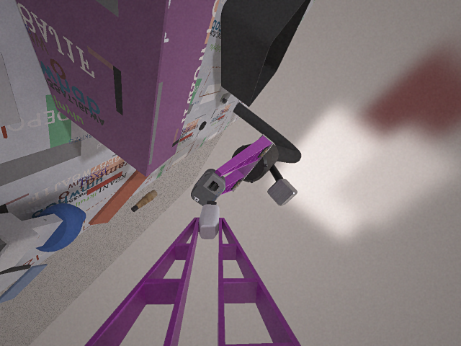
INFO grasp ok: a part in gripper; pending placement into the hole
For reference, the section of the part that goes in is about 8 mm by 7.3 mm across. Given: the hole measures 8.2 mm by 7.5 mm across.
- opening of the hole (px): (213,186)
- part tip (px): (211,205)
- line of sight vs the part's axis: 26.5°
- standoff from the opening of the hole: 21.1 mm
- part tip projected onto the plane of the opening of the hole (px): (213,194)
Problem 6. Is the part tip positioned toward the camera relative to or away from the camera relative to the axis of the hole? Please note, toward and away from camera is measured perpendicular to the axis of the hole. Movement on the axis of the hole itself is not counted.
away
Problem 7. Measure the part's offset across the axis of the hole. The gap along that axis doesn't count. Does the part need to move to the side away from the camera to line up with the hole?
No
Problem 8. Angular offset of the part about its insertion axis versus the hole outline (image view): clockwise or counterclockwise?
counterclockwise
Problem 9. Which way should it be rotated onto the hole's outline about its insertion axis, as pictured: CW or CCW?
CW
